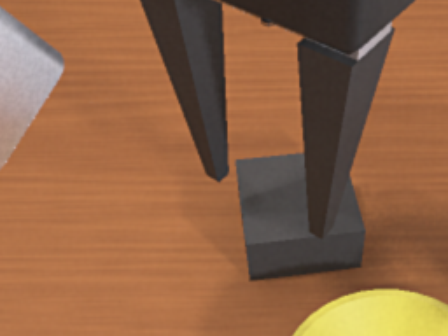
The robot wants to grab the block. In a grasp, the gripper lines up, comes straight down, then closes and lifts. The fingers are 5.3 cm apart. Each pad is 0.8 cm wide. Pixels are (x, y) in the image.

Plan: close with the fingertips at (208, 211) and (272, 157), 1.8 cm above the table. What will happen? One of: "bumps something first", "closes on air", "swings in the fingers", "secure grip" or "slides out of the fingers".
slides out of the fingers
